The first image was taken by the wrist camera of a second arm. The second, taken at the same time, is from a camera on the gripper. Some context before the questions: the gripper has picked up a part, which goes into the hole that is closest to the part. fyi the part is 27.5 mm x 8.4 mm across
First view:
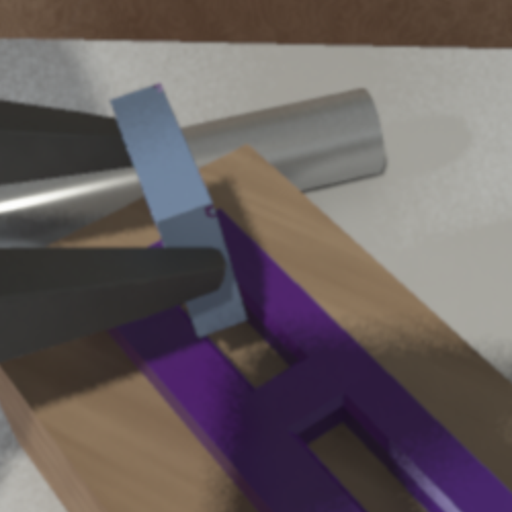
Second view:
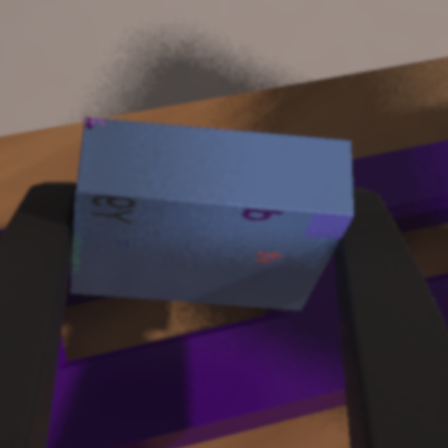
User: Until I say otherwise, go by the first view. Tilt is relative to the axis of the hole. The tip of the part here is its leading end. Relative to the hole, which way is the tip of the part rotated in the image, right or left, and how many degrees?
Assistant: Right, 6 degrees

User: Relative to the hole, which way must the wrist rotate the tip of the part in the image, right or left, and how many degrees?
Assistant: Left, 6 degrees

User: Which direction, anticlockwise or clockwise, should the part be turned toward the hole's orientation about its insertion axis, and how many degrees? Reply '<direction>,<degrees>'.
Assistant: anticlockwise,17

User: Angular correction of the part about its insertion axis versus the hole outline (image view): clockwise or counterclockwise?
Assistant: counterclockwise

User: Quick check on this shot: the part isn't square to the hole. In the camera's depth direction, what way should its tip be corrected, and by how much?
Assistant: Toward the camera, 3°

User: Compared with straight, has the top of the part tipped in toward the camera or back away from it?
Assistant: It has tipped 3 degrees in toward the camera.

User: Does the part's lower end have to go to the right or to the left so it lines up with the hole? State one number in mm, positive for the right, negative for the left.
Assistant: +4

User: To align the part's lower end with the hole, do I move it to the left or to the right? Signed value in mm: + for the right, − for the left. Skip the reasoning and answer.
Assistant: +4
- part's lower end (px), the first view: (199, 269)
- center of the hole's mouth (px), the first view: (231, 321)
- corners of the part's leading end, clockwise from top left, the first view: (154, 222), (199, 206), (246, 320), (198, 337)
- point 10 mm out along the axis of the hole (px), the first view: (226, 285)
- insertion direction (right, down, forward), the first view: [0.02, 0.59, 0.81]
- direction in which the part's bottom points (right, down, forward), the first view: [0.11, 0.53, 0.84]
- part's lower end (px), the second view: (188, 268)
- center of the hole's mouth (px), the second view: (166, 298)
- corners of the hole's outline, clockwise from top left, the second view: (52, 288), (257, 243), (278, 308), (66, 357)
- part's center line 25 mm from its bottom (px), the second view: (213, 179)
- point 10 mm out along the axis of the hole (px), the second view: (170, 263)
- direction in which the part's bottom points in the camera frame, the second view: [-0.13, 0.56, 0.82]
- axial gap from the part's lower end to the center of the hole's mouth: 18 mm
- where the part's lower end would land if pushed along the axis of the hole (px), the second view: (178, 331)
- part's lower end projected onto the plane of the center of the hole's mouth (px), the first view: (210, 335)

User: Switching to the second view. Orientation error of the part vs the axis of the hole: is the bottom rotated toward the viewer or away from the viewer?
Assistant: away

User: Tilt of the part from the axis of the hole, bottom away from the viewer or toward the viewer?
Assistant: away
